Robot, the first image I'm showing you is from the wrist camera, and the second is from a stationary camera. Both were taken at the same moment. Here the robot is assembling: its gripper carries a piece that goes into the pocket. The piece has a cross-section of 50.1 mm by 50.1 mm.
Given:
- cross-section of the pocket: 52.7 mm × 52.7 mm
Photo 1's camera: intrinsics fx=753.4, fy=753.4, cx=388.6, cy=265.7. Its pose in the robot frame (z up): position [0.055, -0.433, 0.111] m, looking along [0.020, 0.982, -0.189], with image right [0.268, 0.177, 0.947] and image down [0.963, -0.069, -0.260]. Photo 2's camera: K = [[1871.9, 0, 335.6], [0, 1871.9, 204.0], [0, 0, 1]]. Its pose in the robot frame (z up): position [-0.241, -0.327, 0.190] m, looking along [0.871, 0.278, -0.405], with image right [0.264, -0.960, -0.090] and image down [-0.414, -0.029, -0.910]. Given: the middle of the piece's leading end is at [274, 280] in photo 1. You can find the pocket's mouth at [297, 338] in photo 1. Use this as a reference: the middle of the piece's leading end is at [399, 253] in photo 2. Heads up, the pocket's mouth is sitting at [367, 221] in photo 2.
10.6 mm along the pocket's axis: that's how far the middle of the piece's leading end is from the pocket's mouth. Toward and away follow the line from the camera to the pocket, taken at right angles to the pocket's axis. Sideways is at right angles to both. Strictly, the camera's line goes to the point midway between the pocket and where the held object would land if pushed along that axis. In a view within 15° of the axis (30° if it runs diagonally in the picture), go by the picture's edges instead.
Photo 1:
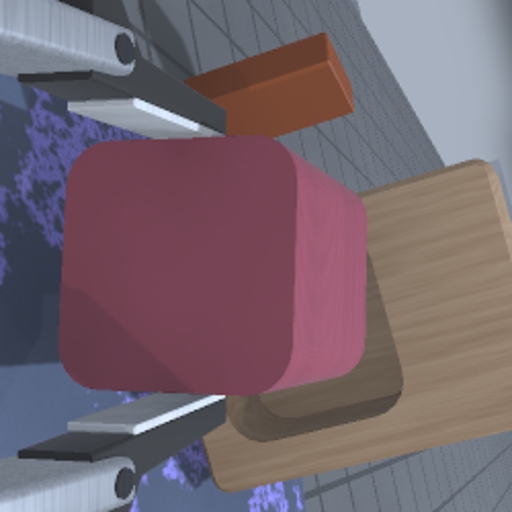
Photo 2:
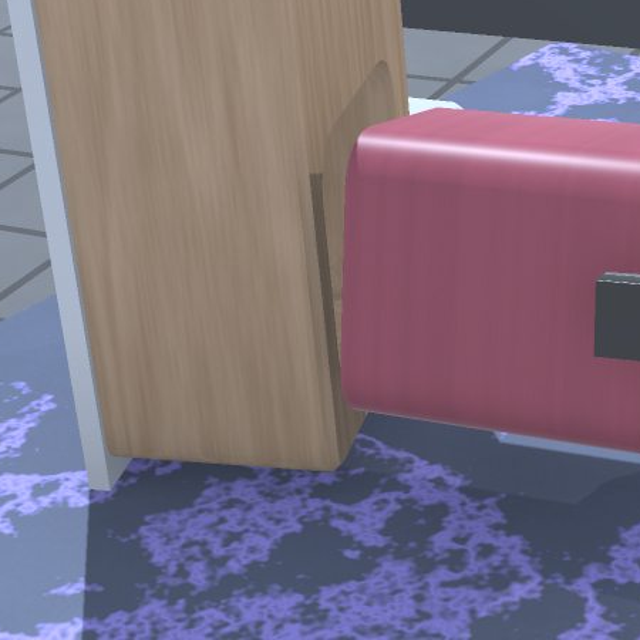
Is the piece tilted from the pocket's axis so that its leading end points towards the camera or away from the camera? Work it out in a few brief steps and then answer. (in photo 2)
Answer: If it were straight, the piece would be seen about 76° from end-on
It's seen about 68° from end-on
Its rear end leans 76 - 68 = 8° towards the camera, so its leading end points away from the camera
=> Away
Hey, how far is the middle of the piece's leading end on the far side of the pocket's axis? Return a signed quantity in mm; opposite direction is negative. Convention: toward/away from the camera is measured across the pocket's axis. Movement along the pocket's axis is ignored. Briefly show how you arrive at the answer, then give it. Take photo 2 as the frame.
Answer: Photo 2: leading end at [399, 253], pocket at [367, 221]
Photo 1: leading end at [274, 280], pocket at [297, 338]
Let g be the gap along the axis, d the offset away from photo 2's camera, and s the offset downward in photo 2
s ≈ 5.8 mm
In photo 2 it looks 5.9 mm out along the axis: 0.97 g + 0.26 d = 5.9
In photo 1 it looks -16.3 mm across the axis (down is positive): 0.77 d - 0.64 s = -16.3
Solving: g = 10.5 mm, d = -16.3 mm
=> -16.3
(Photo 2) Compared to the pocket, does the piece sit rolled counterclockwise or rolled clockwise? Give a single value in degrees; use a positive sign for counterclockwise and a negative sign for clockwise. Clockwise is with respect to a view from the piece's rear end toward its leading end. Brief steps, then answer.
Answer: Across its leading end, its midline runs from [395, 386] to [403, 116]
Matched to the pocket, that would run from [409, 373] to [389, 125]
So it's rolled about 15° clockwise
=> -15
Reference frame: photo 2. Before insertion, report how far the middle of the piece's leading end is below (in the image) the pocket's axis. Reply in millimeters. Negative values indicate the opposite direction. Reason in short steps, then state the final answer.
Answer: Leading end at [399, 253], pocket at [367, 221]
Gap along the axis ≈ 10.6 mm
Pushed straight in, it lands at [343, 251]
Its miss has a component of 30.9 px down in the image
Scale that way ≈ 5.34 px/mm
Offset = 30.9 / 5.34 = 5.8 mm
=> 5.8
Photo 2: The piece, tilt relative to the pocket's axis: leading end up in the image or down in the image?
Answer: Up
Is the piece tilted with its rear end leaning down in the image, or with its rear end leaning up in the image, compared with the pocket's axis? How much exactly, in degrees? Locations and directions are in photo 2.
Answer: Down, 4°
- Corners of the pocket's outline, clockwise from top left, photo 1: [186, 271], [360, 221], [412, 408], [236, 449]
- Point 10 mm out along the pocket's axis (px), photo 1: [285, 344]
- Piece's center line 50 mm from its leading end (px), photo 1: [181, 264]
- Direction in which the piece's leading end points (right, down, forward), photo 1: [0.22, 0.08, 0.97]
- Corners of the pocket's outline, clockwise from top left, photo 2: [390, 44], [409, 282], [344, 410], [317, 147]
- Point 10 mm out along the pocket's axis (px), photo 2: [418, 222]
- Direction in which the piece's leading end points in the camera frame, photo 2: [-0.91, -0.10, 0.41]
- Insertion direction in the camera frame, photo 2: [-0.96, -0.03, 0.28]
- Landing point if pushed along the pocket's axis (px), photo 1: [286, 277]
